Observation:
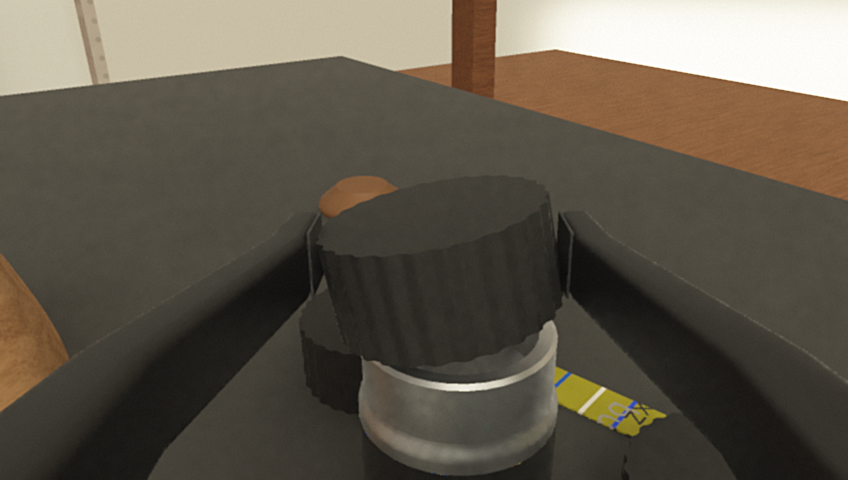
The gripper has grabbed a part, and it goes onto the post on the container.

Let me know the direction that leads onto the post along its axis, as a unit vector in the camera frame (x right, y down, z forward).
[0.01, 0.91, 0.42]

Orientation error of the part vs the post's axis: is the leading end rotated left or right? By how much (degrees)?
Right, 11 degrees

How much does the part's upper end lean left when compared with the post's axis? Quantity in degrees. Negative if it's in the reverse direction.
11

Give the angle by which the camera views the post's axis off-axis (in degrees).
58 degrees

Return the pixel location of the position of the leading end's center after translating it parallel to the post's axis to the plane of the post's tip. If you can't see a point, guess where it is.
(450, 331)

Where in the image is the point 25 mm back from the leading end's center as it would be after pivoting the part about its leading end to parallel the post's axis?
(450, 221)

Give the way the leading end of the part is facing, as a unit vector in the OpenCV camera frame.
[0.20, 0.93, 0.32]

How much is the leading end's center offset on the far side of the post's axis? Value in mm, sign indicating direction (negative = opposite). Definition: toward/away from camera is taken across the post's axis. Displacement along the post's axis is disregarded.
-3

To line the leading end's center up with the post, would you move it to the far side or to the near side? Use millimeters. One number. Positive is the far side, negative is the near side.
3

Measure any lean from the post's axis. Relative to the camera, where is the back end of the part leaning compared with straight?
Away from the camera

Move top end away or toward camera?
toward

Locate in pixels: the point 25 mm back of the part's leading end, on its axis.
(432, 219)

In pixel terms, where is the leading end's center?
(450, 307)

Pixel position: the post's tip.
(458, 326)

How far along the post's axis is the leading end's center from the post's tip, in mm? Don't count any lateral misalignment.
8 mm

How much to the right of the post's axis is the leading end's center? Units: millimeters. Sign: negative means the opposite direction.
-2

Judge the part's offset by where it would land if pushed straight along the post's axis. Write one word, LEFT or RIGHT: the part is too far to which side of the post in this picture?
LEFT

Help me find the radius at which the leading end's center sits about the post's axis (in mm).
4 mm
